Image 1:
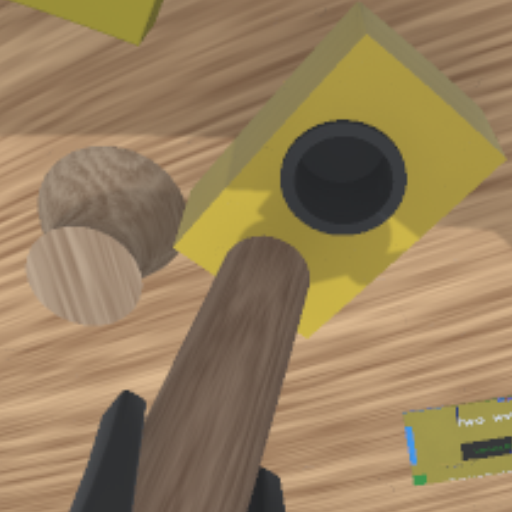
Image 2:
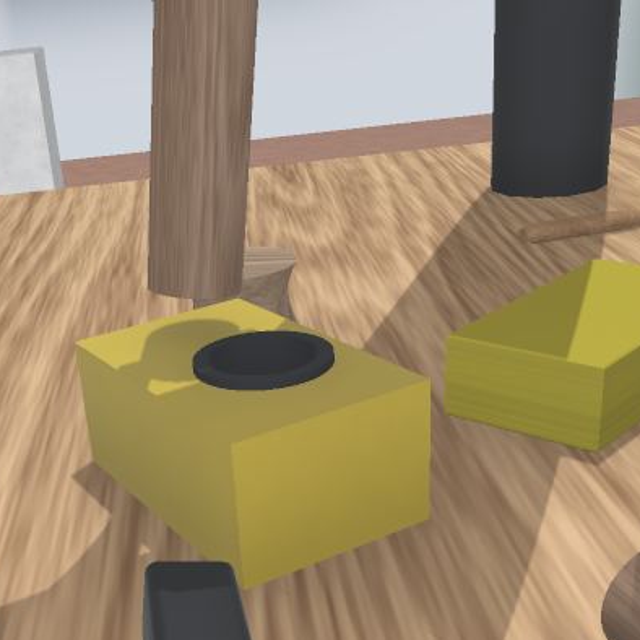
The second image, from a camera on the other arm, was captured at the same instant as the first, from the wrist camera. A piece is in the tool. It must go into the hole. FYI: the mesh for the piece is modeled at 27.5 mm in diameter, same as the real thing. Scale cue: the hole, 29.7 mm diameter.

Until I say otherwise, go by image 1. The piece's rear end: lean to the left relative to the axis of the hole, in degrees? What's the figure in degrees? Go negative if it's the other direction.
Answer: 7
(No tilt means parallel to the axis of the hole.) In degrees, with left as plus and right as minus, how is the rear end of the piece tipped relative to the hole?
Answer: +7°
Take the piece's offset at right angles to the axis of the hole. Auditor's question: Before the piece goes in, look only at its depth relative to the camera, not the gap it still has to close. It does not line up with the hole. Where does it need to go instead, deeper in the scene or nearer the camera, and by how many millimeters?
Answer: Nearer the camera, 28.1 mm
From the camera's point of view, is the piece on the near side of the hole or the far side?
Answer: The far side.
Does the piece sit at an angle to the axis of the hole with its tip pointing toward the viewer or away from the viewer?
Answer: away
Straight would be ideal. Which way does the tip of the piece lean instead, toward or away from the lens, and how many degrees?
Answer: Away from the lens, 6°
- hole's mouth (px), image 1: [343, 181]
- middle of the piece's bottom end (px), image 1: [265, 276]
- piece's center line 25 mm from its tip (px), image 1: [249, 319]
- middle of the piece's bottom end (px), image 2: [194, 288]
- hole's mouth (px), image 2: [262, 354]
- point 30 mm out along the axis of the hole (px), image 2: [254, 244]
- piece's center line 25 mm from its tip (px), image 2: [198, 200]
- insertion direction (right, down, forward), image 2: [0.11, 0.89, 0.44]
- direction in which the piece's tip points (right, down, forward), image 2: [-0.03, 0.92, 0.38]
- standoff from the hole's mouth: 10.6 mm
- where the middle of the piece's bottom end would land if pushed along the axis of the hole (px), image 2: [198, 322]
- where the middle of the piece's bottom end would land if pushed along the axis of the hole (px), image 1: [267, 257]
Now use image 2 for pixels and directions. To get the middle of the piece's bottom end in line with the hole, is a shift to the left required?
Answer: no
